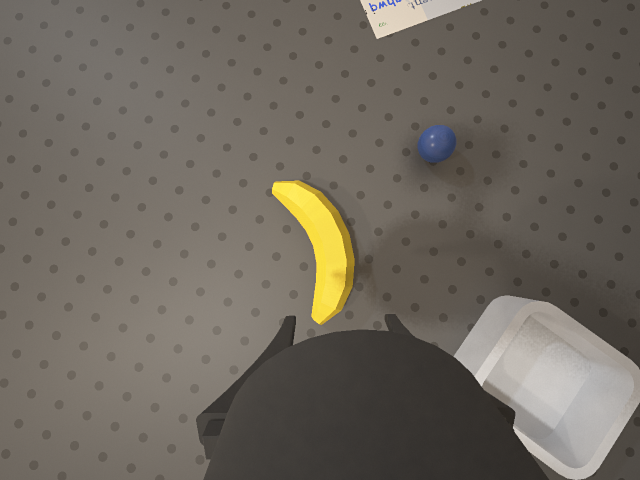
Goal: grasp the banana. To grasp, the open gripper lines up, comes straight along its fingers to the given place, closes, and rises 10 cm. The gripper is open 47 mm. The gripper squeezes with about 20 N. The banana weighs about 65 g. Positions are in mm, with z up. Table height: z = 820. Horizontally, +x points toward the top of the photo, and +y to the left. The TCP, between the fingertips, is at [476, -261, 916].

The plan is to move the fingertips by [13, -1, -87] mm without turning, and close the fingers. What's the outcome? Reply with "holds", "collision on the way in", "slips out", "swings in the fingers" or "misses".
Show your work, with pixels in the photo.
Open fingertips: [305, 282] and [361, 280]
Their height above the table: 8 mm
Way in: clear.
The fingers overlap it by 18 mm from their tips.
Width at the pads: 30 mm
Once gripped, the pads press on it about 5° from head-on.
Weight: about 65 g
Center of mass: [322, 243]
The pads can hold that.
Answer: holds

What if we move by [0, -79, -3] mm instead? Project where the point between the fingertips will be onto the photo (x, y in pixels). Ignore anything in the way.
[486, 317]

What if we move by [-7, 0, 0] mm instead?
[340, 332]

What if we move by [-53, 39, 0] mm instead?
[266, 422]

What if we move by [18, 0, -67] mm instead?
[334, 276]

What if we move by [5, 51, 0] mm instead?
[245, 309]

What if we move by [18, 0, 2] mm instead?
[340, 285]

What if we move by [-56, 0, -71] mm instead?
[334, 373]

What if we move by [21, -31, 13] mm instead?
[404, 279]
